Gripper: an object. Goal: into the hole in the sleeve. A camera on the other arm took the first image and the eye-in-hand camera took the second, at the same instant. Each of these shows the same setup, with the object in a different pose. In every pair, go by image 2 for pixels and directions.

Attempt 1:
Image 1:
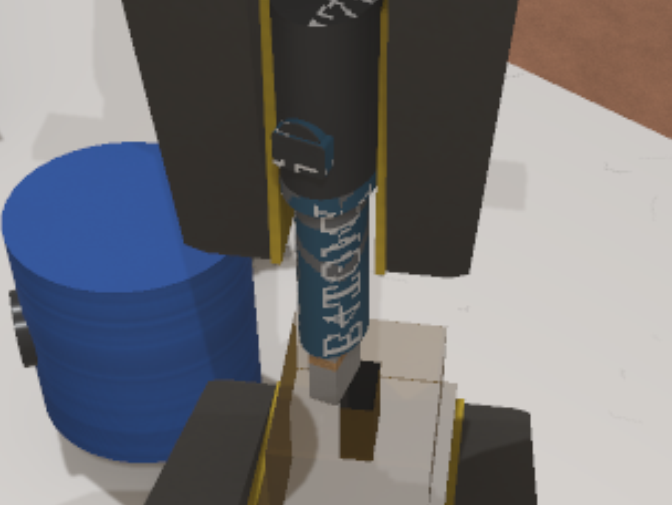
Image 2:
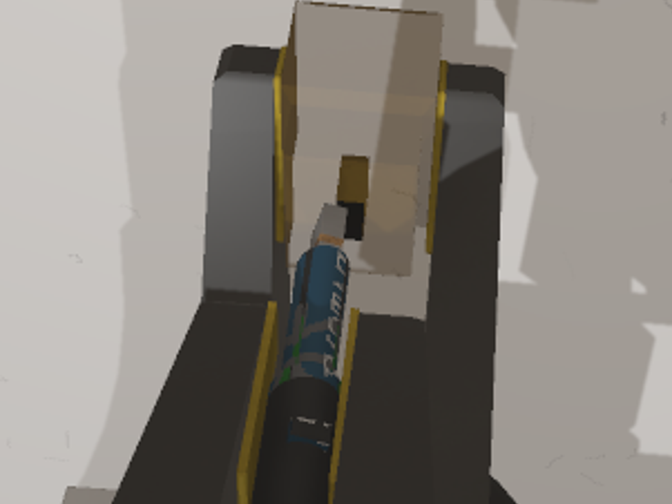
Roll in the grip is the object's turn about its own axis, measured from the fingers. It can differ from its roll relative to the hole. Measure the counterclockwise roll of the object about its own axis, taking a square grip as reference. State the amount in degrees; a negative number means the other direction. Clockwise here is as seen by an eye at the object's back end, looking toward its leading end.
-16

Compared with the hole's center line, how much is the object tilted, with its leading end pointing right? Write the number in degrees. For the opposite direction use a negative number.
0
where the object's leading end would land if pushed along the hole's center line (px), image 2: (329,220)
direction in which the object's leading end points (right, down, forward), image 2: [0.03, -0.78, 0.63]

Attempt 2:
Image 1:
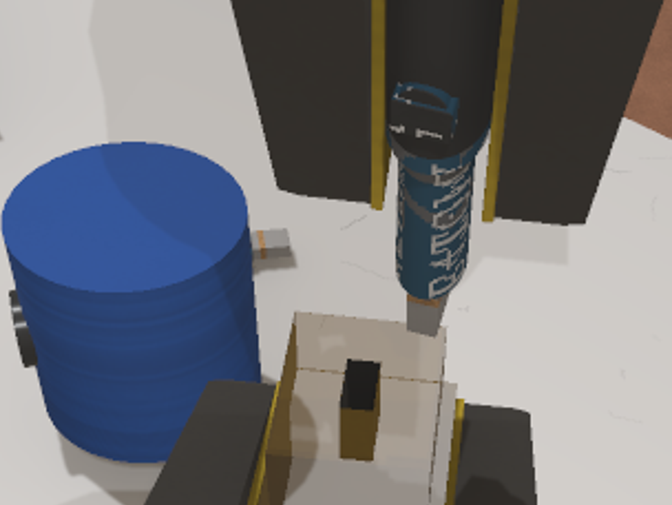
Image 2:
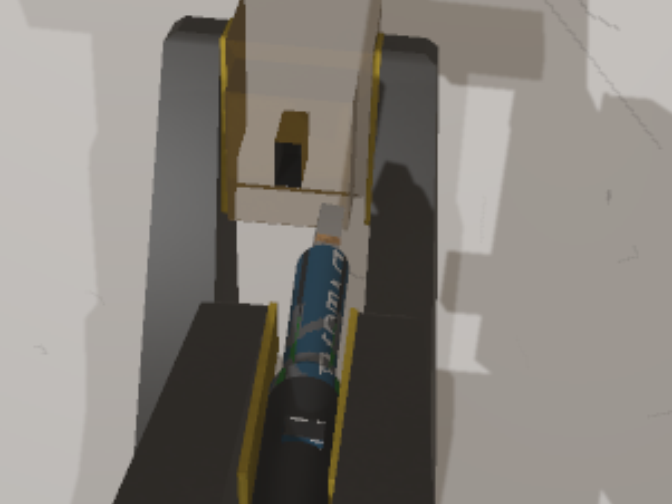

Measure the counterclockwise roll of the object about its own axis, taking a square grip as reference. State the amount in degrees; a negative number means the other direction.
-9

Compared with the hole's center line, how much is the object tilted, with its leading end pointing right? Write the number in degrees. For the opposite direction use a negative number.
-2
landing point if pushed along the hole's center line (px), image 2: (338,170)
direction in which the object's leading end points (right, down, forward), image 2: [0.03, -0.78, 0.63]

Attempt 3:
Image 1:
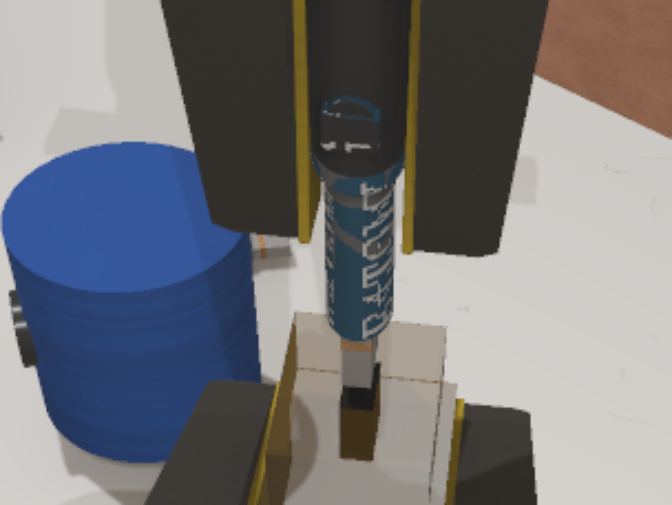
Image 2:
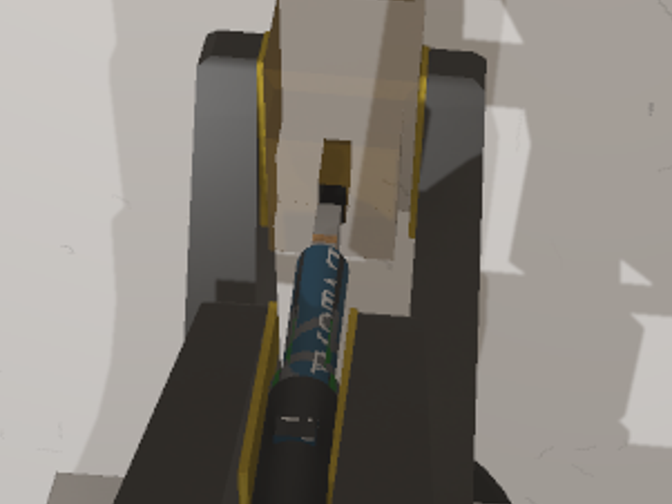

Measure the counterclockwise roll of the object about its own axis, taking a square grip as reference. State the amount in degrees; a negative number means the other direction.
0

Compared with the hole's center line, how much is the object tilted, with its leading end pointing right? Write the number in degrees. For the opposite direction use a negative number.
0
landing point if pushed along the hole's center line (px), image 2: (331,204)
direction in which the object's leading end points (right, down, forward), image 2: [0.03, -0.78, 0.63]

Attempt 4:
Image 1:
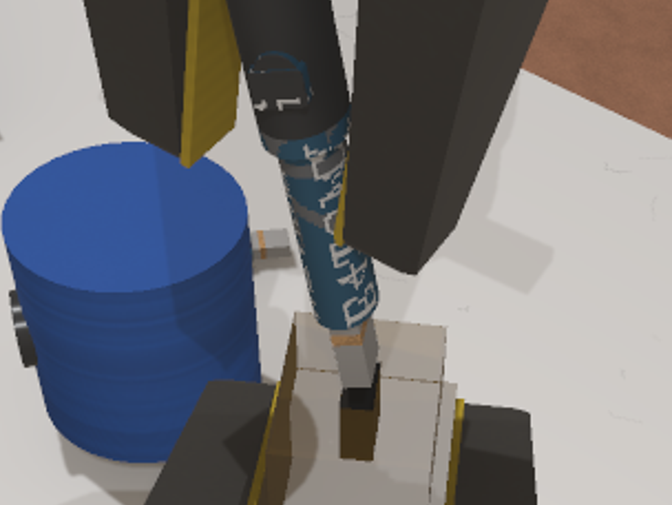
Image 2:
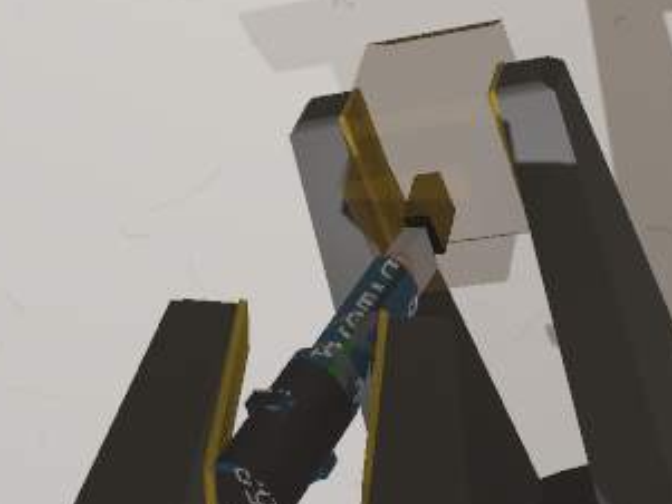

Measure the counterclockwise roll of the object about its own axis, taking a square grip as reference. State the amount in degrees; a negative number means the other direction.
21

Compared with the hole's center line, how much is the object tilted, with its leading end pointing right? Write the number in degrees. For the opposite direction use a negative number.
14
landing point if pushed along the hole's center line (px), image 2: (424,235)
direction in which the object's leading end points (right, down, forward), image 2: [0.37, -0.63, 0.68]

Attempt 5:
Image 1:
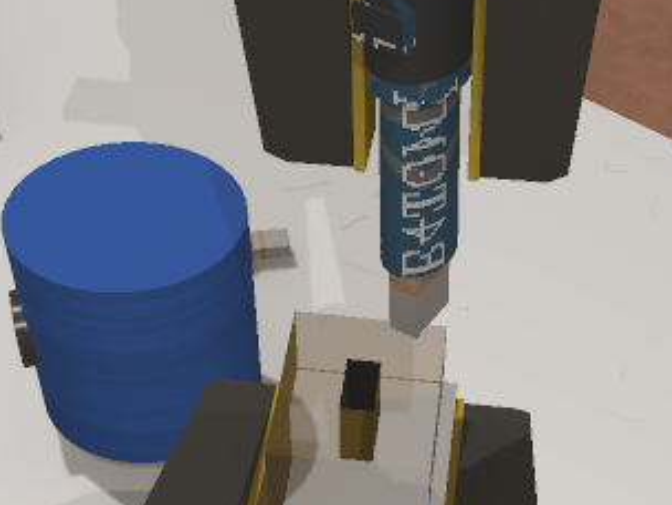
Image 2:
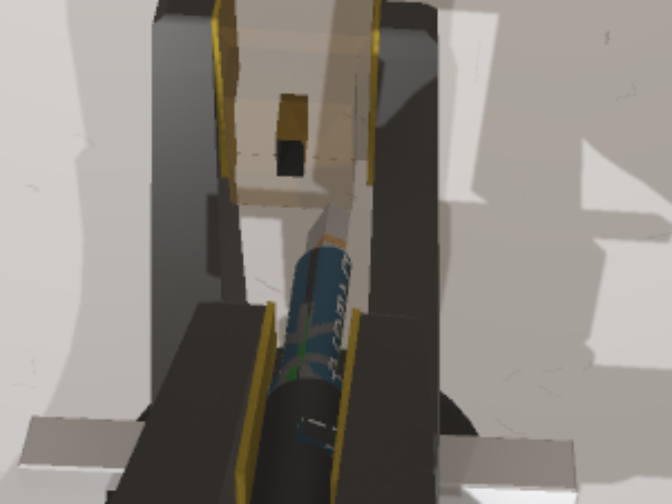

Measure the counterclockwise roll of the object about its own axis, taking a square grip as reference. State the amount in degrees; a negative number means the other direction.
-26

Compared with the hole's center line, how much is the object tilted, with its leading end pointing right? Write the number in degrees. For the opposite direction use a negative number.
2
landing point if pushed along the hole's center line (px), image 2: (334,159)
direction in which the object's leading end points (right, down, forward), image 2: [0.03, -0.78, 0.63]

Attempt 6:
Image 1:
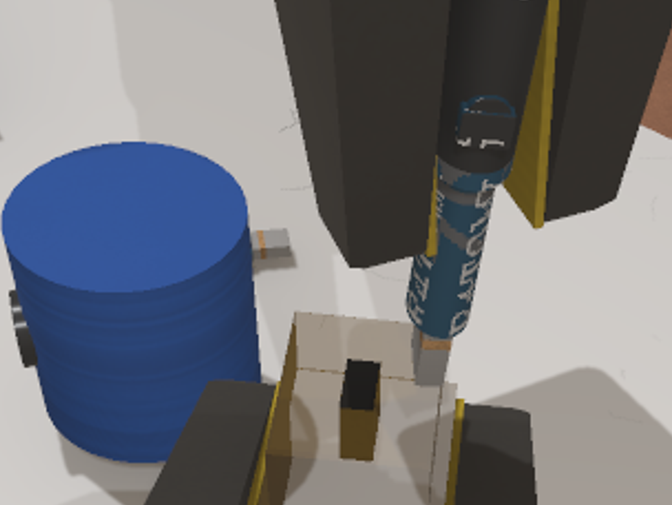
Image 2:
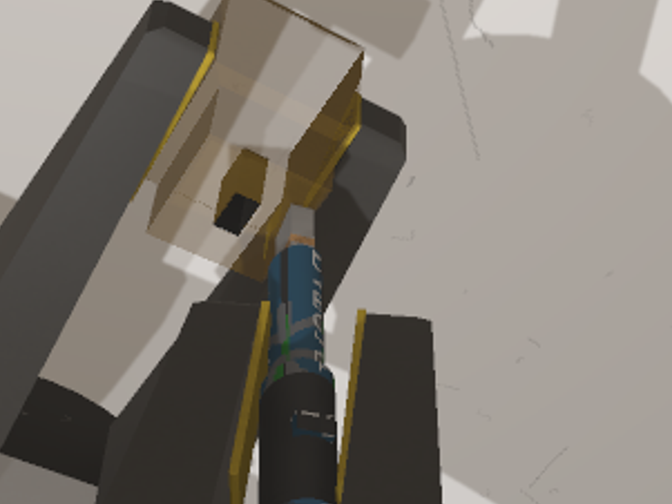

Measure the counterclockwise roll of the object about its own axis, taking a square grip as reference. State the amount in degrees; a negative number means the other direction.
-18

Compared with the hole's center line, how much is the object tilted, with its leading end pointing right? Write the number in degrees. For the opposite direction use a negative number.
-6
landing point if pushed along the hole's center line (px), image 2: (294,220)
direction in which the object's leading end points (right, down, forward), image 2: [-0.09, -0.76, 0.65]
